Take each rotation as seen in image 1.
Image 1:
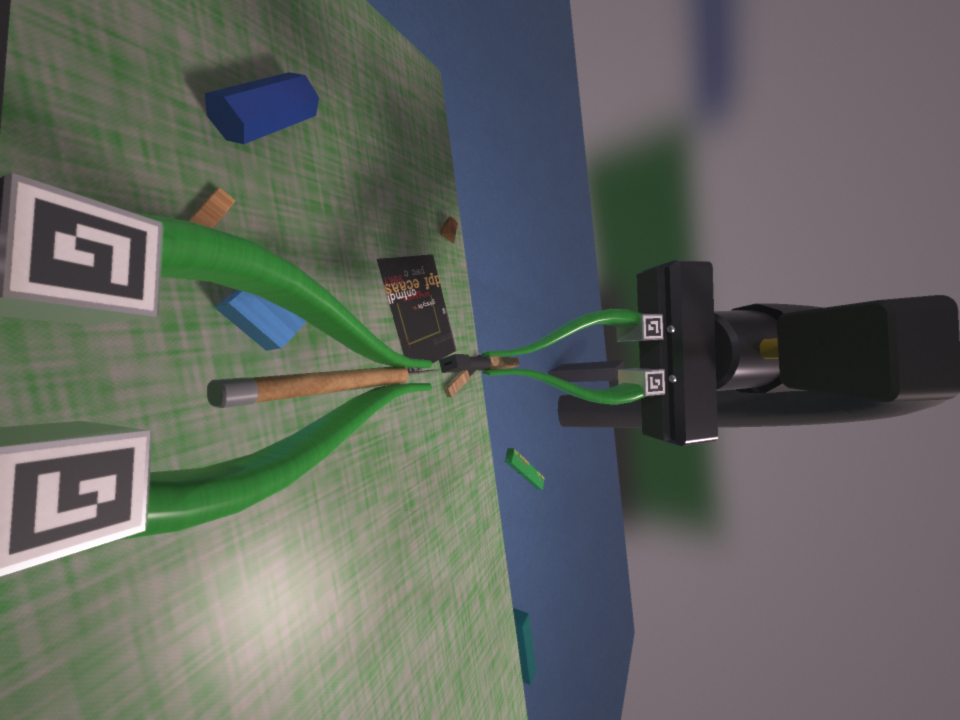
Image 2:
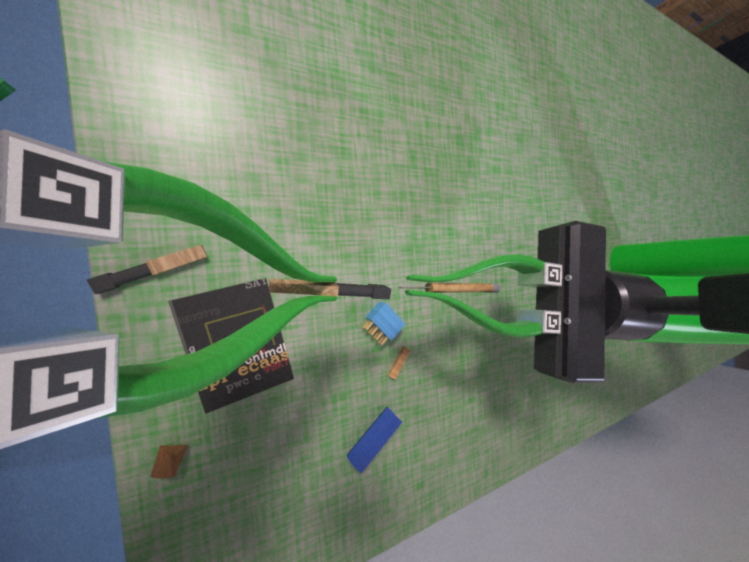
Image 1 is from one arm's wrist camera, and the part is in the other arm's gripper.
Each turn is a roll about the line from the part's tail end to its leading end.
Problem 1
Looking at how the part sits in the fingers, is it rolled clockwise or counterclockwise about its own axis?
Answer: counterclockwise

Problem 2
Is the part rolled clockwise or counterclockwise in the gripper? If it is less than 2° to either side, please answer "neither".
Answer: counterclockwise
